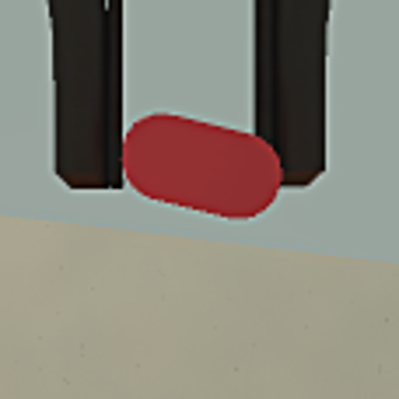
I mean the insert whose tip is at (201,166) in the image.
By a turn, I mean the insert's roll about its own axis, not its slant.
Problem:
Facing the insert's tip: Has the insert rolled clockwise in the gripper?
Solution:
Yes
